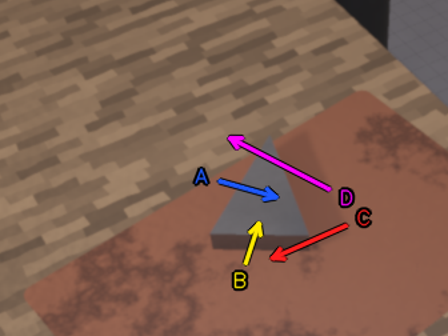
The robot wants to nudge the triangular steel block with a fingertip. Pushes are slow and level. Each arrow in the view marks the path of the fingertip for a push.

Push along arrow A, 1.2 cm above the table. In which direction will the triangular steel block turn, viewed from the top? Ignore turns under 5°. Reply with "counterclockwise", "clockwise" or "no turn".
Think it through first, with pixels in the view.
The push goes from (219, 181) to (275, 197).
In the view, it goes mostly right.
The center of mass is at (264, 207).
The push's line passes above the center of mass.
Pushing right, above the center of mass, turns it clockwise.
Answer: clockwise
